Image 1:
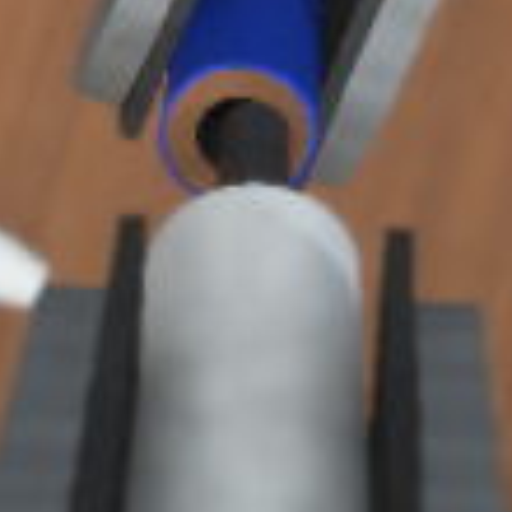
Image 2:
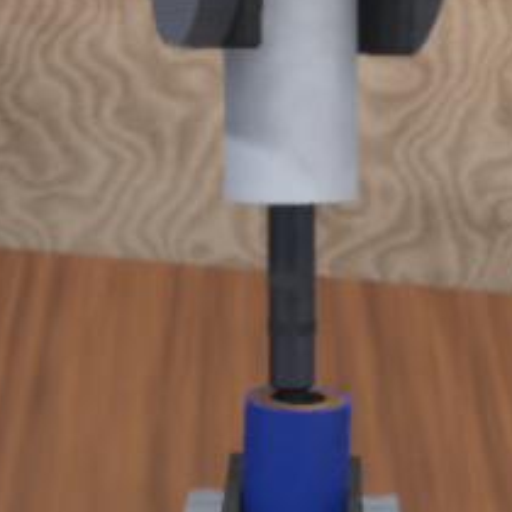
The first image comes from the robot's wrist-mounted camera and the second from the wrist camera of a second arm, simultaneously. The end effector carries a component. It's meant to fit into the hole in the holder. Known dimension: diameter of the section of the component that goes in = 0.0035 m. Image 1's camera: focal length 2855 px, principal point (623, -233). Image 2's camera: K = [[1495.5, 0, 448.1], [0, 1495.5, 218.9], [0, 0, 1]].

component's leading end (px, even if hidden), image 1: (254, 128)
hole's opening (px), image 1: (238, 135)
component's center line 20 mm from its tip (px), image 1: (250, 352)
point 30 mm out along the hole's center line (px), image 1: (208, 444)
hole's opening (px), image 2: (298, 397)
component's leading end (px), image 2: (292, 390)
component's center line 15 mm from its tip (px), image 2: (291, 185)
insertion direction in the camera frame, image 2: [-0.06, 0.99, 0.14]
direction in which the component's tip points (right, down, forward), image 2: [0.00, 1.00, 0.08]
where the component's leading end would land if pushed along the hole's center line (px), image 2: (291, 401)
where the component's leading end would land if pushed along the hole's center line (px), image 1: (255, 121)
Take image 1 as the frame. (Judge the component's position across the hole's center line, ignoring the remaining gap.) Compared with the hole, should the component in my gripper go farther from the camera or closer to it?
It should go farther from the camera.
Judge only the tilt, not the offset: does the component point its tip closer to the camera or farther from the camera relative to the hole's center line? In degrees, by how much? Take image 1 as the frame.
5° closer
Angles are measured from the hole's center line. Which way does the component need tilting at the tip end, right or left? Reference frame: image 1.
Right
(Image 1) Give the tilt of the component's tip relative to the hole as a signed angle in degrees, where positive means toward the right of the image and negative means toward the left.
-2°
